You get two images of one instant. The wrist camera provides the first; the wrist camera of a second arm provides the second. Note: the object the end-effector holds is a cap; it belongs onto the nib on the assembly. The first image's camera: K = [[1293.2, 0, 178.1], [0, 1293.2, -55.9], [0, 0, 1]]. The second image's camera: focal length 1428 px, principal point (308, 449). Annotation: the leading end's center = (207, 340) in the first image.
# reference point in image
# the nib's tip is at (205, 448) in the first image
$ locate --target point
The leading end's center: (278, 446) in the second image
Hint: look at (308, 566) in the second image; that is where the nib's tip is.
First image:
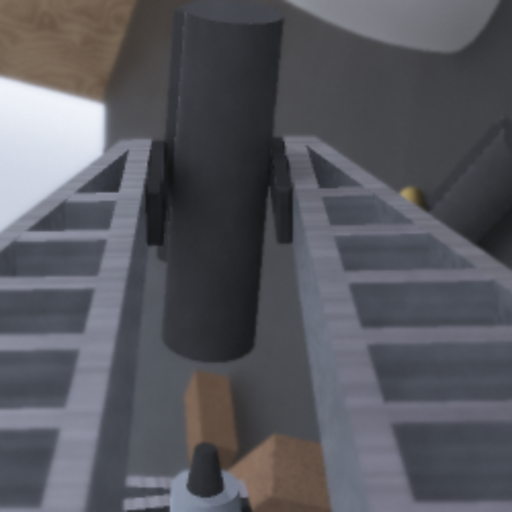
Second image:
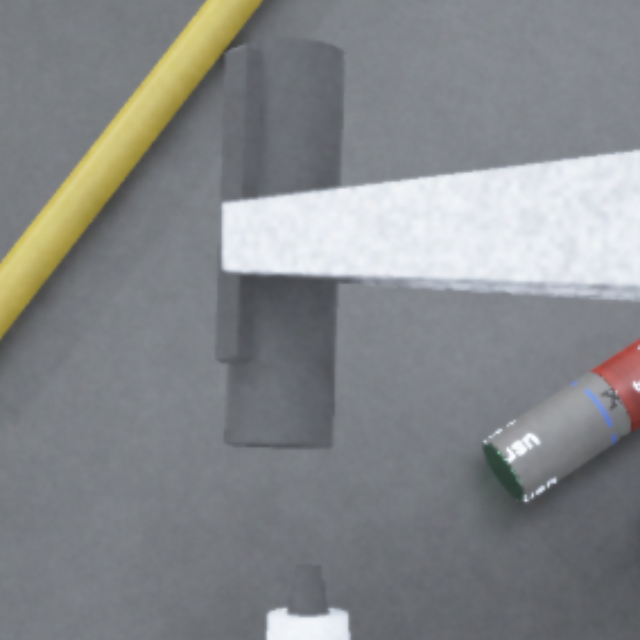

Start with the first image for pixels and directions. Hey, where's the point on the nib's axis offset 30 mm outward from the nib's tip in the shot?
(205, 254)
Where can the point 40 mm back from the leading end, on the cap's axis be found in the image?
(229, 78)
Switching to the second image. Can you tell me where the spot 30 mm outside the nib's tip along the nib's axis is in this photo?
(308, 327)
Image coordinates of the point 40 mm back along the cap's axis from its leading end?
(288, 131)
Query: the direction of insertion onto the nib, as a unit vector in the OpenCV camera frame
[0.00, 1.00, 0.05]
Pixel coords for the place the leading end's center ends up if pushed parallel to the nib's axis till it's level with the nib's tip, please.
(278, 565)
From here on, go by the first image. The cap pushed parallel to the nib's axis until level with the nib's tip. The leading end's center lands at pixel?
(207, 434)
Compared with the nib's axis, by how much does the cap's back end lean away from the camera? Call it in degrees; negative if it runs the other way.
-1
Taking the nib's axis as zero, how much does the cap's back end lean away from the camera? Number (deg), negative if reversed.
-1
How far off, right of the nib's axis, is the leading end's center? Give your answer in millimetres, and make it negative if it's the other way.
+0.3
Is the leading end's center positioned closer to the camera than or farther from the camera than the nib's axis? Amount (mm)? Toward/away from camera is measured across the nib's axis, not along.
Farther, 3.8 mm
